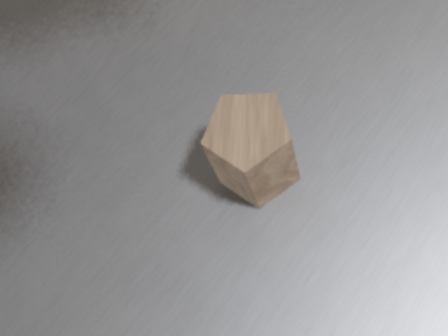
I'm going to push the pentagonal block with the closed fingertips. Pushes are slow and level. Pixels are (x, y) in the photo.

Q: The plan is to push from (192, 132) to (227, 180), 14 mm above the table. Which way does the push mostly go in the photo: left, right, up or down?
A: down

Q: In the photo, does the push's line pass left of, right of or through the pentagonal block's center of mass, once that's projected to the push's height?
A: Left of it

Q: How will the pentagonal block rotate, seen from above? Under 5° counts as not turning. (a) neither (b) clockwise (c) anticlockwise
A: c
